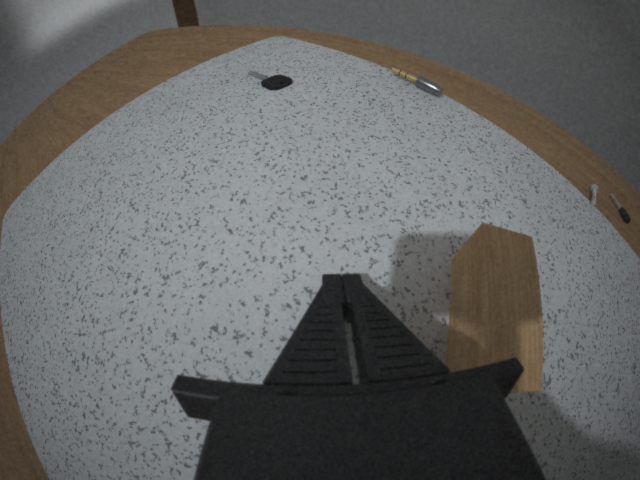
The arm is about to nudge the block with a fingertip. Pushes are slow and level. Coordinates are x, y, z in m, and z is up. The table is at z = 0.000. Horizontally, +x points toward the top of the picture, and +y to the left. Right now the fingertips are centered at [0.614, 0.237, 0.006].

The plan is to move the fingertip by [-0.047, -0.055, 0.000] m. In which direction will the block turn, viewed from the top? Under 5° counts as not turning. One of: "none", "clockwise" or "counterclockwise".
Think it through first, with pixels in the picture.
The push goes from [341, 283] to [472, 381].
In the picture, it goes mostly right.
The center of mass is at [493, 315]. Projected to the push's height, it's at [480, 321].
The push's line passes below the center of mass.
Pushing right, below the center of mass, turns it counterclockwise.
Answer: counterclockwise

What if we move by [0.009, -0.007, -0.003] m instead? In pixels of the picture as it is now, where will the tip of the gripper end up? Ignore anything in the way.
[355, 268]
